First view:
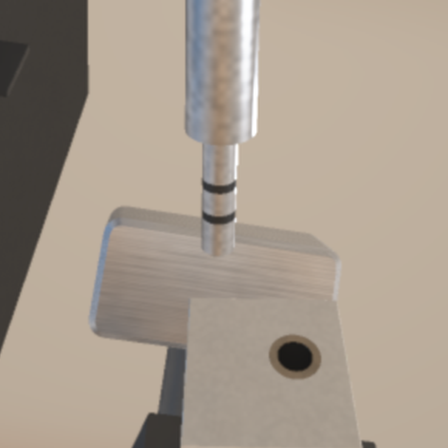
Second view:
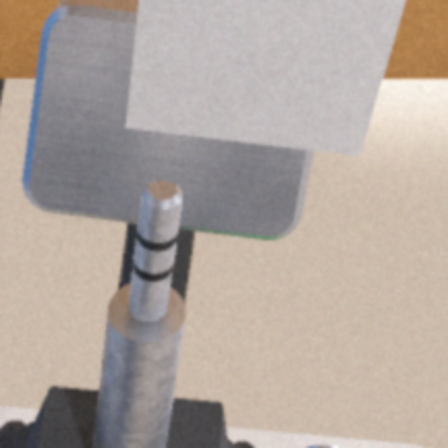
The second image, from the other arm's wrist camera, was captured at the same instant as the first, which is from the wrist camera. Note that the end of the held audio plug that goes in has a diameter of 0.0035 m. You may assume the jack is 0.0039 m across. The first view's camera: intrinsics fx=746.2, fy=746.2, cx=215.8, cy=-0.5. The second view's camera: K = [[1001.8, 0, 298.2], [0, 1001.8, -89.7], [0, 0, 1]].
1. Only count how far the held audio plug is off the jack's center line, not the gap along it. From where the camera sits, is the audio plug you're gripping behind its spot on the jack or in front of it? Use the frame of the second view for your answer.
In front
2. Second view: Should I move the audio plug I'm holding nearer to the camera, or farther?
I should move it farther.
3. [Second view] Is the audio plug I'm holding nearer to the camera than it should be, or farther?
It's nearer than it should be.
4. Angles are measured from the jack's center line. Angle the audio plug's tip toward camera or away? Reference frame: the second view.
toward
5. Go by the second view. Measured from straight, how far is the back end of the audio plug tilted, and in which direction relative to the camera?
9°, toward the camera
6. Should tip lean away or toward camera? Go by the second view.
toward
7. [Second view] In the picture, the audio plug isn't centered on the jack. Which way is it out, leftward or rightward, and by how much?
Leftward, 8.3 mm
